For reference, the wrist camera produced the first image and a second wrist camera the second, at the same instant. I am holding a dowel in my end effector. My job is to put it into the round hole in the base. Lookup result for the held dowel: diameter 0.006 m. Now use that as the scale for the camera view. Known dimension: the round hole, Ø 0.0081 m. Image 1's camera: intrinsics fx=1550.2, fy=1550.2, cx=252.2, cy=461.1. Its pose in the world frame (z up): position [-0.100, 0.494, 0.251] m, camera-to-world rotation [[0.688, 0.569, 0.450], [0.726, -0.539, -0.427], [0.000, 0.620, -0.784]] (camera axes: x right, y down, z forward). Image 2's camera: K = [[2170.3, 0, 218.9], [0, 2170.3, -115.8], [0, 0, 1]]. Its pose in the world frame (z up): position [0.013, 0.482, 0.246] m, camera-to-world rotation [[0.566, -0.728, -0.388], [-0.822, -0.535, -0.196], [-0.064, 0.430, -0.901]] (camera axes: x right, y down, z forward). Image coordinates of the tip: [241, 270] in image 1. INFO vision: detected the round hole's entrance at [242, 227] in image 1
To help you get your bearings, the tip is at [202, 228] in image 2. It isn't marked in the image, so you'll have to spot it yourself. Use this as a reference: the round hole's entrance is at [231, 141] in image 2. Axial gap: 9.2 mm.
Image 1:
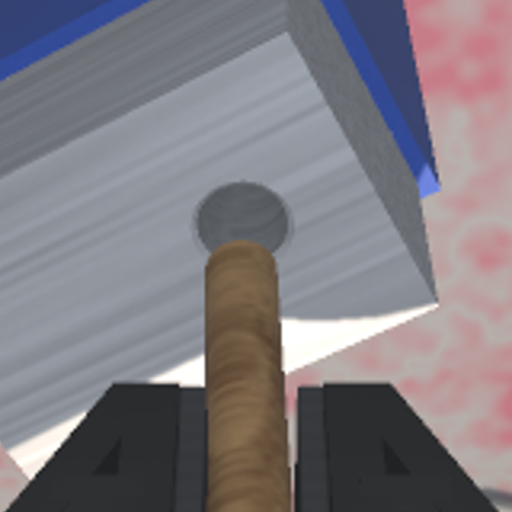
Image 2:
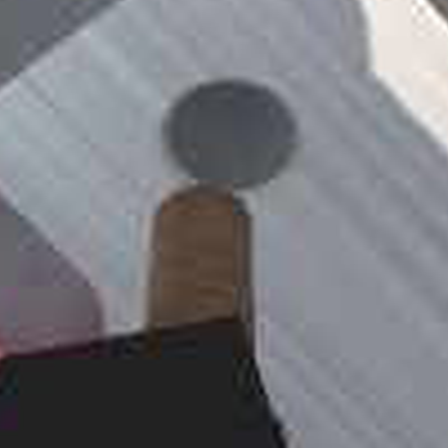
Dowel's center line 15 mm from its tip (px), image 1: [245, 384]
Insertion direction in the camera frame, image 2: [0.06, -0.43, 0.90]
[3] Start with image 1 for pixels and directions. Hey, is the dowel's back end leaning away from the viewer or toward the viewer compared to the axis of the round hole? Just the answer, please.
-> Away
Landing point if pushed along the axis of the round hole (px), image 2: [213, 144]
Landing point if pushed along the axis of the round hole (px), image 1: [241, 215]
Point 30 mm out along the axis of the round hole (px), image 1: [240, 433]
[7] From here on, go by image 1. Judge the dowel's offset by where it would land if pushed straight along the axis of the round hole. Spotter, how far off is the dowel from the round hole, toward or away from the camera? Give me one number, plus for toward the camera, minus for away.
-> +1 mm
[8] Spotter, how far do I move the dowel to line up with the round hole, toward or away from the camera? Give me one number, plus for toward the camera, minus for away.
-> -1 mm
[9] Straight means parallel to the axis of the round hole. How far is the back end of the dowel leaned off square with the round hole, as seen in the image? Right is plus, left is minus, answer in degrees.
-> 2°
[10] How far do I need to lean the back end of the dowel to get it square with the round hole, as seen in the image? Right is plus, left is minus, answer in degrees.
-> -2°
